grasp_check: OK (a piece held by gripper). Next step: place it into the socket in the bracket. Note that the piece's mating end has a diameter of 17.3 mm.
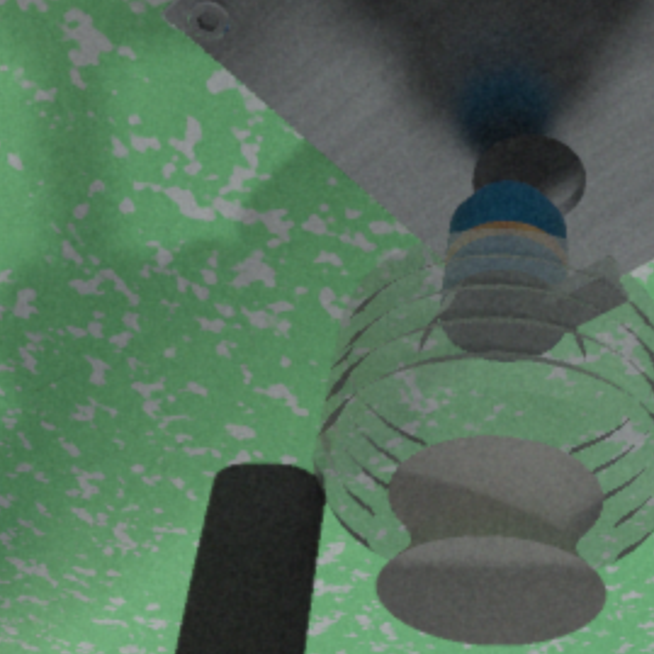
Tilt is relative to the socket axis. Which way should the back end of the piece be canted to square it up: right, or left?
It should be canted right.
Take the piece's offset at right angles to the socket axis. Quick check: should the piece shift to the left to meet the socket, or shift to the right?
It should shift to the right.
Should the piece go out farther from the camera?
Yes
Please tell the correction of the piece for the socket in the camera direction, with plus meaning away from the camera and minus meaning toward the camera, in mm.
+1.1 mm
